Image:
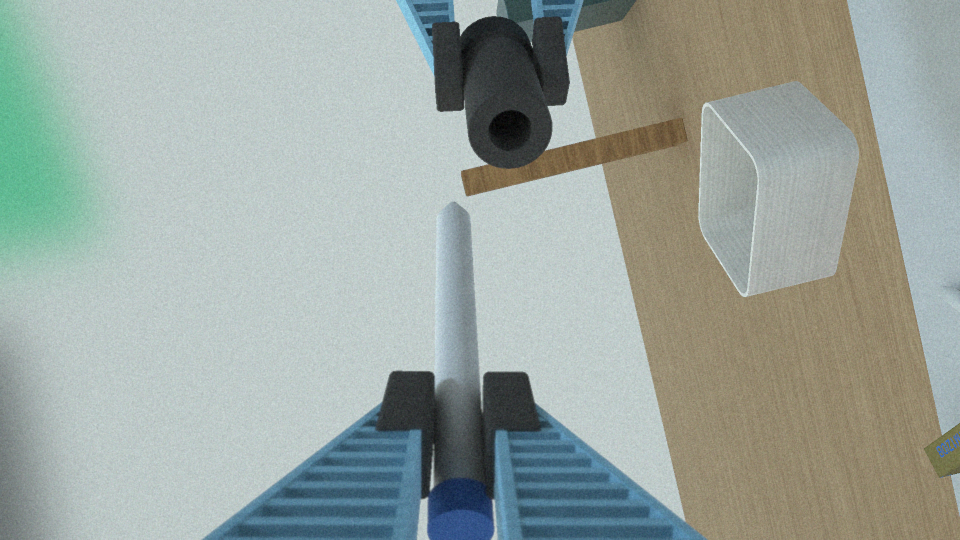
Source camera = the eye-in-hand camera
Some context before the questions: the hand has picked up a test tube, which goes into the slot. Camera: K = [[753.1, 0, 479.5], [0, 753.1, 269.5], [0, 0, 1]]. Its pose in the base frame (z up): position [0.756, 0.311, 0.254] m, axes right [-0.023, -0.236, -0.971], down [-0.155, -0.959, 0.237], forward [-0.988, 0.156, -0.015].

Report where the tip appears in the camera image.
(453, 204)
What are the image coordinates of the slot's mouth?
(510, 130)
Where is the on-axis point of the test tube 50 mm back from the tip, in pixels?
(456, 330)
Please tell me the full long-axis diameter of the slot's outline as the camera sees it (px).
44 px
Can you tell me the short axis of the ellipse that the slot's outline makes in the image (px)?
40 px
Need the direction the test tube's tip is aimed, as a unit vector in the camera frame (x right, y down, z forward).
[-0.04, -0.57, 0.82]
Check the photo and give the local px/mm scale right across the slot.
3.9
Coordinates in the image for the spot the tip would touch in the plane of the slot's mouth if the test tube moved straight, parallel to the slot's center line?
(451, 182)
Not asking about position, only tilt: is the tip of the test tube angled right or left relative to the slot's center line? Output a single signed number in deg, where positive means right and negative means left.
1
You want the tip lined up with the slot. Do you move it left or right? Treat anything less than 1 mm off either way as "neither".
Right
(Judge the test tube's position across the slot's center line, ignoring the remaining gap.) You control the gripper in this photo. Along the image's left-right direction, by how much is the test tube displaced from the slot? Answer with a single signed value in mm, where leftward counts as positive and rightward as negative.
+17 mm
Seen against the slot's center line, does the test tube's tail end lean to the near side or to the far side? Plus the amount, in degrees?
Far side, 1°
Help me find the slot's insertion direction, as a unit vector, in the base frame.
[-0.73, 0.68, -0.09]
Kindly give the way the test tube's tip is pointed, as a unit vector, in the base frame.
[-0.72, 0.69, -0.11]
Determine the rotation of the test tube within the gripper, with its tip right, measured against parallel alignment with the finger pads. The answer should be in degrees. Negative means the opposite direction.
-1
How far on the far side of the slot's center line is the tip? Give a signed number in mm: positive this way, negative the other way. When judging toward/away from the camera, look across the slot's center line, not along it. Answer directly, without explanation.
13
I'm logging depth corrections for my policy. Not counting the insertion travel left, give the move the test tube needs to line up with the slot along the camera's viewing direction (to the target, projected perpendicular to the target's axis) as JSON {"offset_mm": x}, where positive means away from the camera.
{"offset_mm": -13}
